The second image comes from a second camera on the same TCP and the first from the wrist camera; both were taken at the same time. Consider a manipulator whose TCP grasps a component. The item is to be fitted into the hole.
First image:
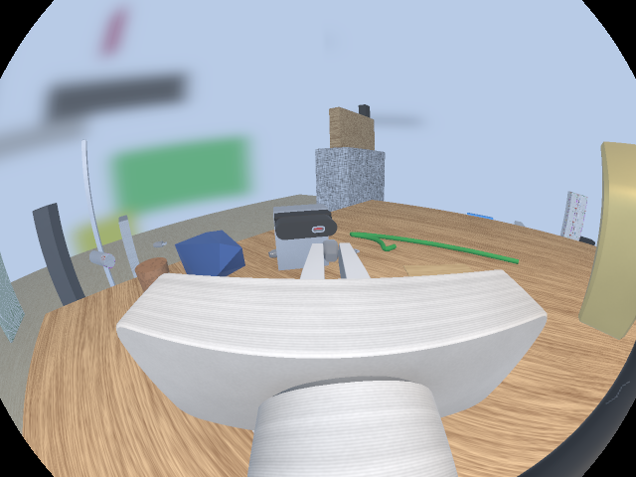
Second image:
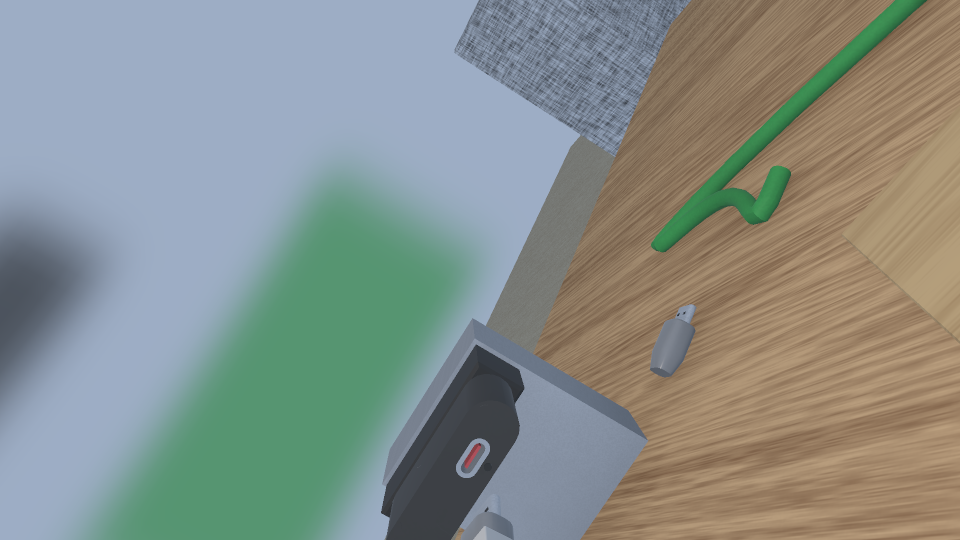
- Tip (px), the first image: (329, 241)
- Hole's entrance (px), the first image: (318, 229)
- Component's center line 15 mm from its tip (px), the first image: (330, 250)
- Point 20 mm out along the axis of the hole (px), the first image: (323, 237)
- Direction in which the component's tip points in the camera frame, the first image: [0.00, -0.41, 0.91]
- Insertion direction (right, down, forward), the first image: [-0.19, -0.33, 0.93]
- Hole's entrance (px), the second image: (472, 458)
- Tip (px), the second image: (486, 507)
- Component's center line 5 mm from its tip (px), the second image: (486, 524)
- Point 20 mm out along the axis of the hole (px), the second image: (475, 499)
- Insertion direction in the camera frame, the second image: [-0.04, -0.17, 0.98]
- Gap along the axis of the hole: 27 mm
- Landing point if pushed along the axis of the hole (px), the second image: (481, 451)
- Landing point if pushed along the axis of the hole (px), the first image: (321, 230)
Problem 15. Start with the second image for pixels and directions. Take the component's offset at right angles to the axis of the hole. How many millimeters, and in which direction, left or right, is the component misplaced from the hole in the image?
2 mm, right
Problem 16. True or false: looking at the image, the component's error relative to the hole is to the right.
True
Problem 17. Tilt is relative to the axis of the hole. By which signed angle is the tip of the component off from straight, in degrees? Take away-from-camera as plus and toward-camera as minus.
-12°
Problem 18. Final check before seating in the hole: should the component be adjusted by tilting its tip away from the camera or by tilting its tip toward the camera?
It should be adjusted by tilting its tip 12° away from the camera.
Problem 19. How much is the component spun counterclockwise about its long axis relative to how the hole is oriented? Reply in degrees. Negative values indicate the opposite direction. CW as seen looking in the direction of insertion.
-1
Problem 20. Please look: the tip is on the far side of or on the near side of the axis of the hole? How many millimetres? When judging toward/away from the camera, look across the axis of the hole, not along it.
2 mm to the near side
